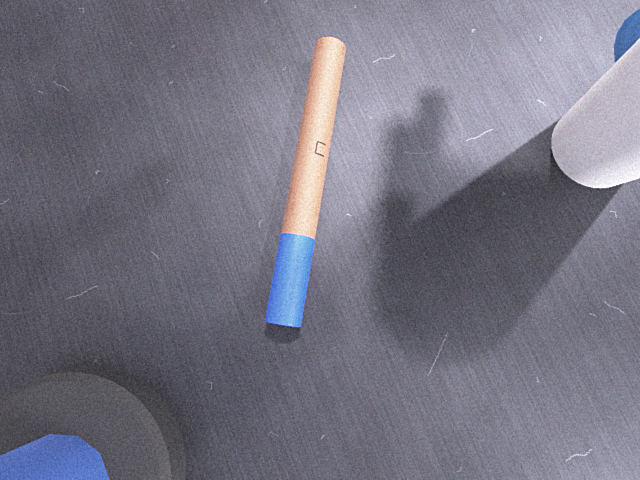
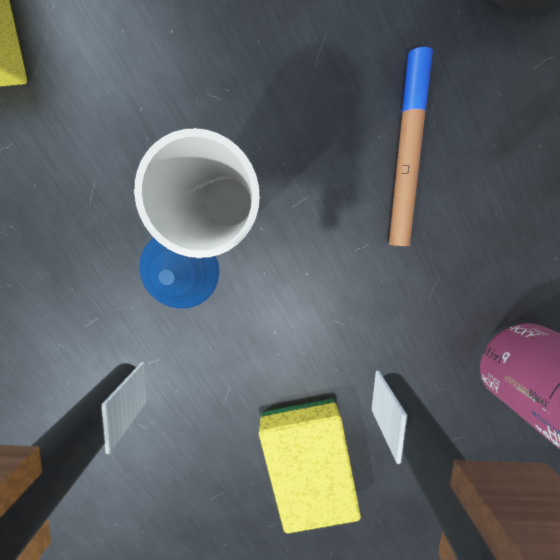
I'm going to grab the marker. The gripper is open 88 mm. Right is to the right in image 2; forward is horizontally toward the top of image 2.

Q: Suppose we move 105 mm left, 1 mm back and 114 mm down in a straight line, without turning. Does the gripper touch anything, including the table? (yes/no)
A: no
